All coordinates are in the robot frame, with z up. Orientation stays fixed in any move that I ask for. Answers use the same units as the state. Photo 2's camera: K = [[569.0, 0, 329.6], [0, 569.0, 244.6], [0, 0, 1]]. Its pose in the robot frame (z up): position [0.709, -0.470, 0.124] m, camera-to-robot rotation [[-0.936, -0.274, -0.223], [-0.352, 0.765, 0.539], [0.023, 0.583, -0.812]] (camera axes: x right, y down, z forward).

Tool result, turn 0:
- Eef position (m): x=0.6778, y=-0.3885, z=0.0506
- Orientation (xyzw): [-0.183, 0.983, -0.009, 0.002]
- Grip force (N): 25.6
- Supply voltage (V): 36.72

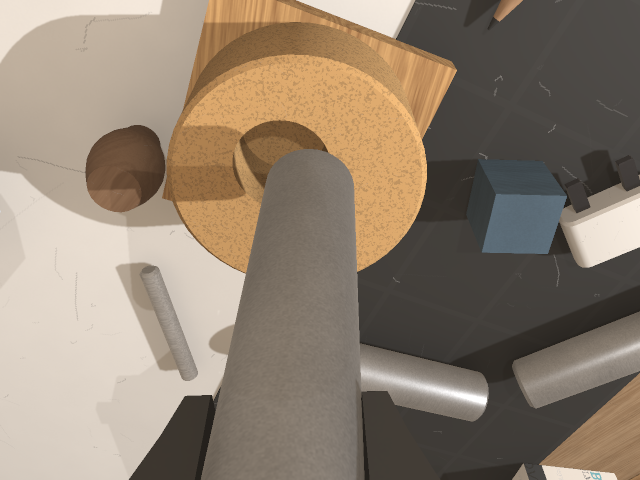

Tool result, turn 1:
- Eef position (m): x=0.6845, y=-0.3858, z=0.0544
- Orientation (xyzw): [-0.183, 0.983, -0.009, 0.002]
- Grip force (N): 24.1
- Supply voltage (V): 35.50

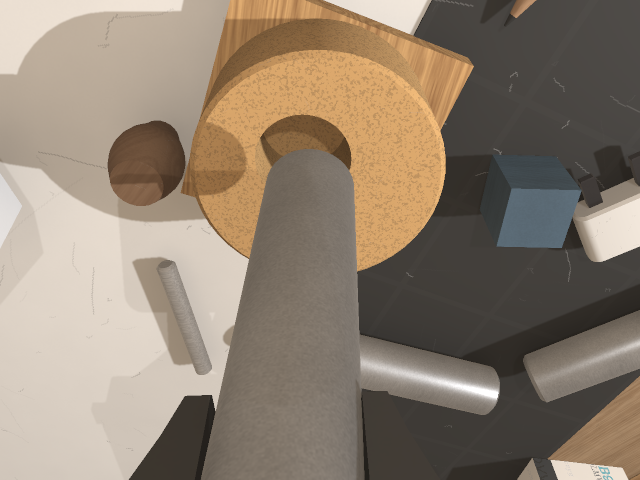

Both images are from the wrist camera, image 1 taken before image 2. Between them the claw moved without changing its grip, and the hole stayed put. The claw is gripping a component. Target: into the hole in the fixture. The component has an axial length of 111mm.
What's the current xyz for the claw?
x=0.6845, y=-0.3858, z=0.0544

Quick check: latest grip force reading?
24.1 N

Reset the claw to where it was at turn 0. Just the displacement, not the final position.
x=-0.0067, y=-0.0027, z=-0.0038

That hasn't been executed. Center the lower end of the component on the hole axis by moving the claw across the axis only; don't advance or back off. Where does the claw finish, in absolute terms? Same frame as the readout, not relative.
x=0.6864, y=-0.3835, z=0.0544

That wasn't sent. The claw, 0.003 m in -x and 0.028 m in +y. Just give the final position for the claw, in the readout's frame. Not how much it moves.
x=0.6815, y=-0.3578, z=0.0544
